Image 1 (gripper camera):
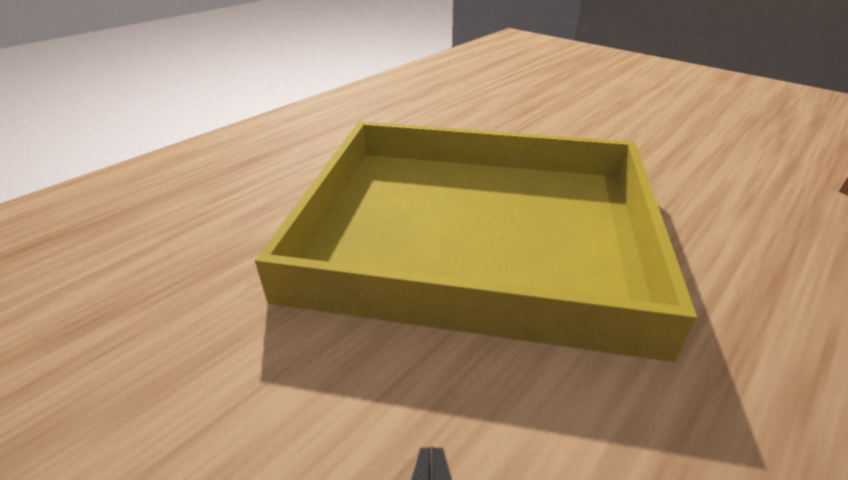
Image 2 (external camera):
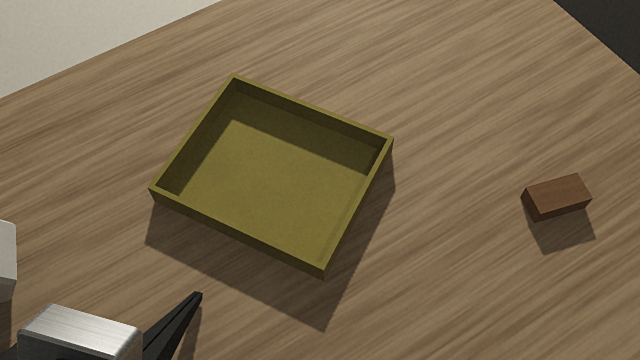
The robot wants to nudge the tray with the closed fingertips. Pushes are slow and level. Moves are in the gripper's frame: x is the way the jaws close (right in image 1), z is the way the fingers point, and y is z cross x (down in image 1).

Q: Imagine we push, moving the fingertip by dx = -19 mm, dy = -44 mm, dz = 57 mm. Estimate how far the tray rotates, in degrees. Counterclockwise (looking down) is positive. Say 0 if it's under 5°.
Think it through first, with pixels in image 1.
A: The push goes from [431, 455] to [383, 275].
In image 1, it goes mostly up.
The center of mass is at [476, 220].
The push's line passes left of the center of mass.
Pushing up, left of the center of mass, turns it clockwise.
Answer: -10
